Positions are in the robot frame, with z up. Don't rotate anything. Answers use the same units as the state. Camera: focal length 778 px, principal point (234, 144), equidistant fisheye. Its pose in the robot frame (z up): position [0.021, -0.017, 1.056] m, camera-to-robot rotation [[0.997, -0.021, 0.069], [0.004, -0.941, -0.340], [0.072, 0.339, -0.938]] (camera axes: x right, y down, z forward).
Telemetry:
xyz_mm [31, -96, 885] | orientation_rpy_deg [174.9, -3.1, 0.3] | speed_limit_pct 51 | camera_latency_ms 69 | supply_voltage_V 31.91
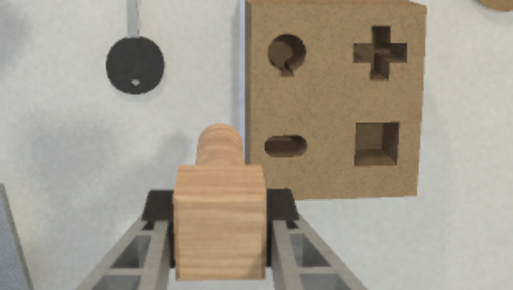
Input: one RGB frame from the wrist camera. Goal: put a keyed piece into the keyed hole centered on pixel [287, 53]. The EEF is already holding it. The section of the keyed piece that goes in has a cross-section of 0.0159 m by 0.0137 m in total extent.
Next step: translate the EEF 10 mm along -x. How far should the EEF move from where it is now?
[-10, 0, 0]

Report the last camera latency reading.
69 ms

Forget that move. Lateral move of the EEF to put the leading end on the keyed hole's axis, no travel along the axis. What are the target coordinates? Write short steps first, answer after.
Now at [31, -96, 885]
Move by [32, 15, -1]
x: 31 + 32 = 63
y: -96 + 15 = -81
z: 885 - 1 = 884
Answer: [63, -81, 884]
